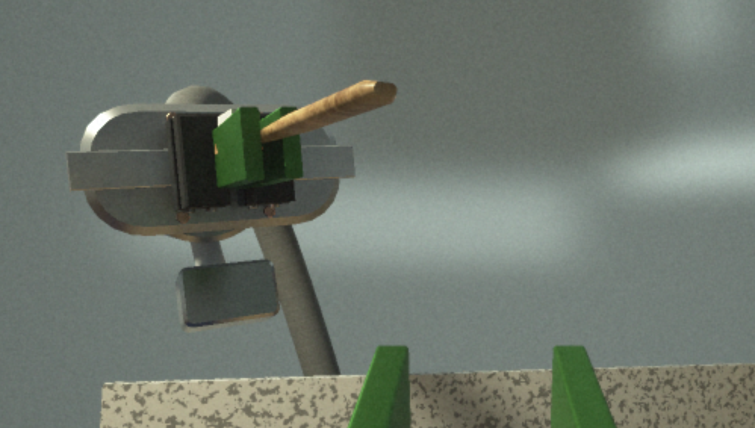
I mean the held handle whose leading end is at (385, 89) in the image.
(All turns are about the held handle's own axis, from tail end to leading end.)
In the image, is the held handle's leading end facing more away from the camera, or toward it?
toward

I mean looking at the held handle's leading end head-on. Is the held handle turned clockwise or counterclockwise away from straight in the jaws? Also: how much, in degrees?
clockwise, 5 deg
